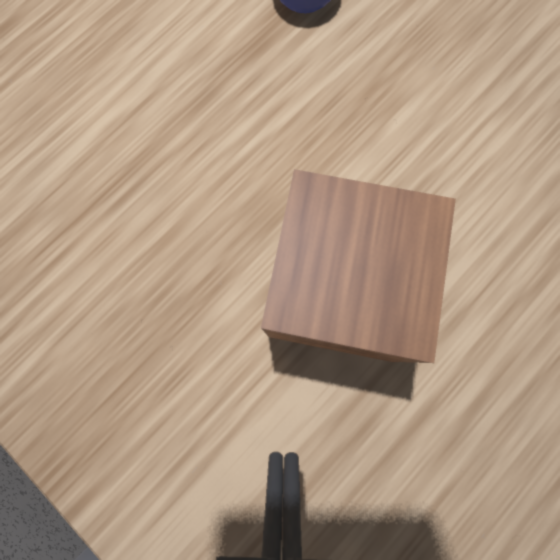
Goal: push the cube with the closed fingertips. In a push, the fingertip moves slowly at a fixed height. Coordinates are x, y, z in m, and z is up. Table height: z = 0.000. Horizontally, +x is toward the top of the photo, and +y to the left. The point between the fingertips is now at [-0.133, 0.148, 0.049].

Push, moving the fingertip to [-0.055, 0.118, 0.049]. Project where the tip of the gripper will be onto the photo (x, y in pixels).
[361, 257]

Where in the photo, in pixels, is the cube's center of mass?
[348, 277]

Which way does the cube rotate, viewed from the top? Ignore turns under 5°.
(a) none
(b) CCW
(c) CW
a

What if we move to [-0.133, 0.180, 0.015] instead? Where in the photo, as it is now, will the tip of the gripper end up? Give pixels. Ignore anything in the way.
[209, 452]

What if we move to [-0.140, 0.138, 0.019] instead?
[306, 472]

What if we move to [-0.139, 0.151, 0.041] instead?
[274, 487]
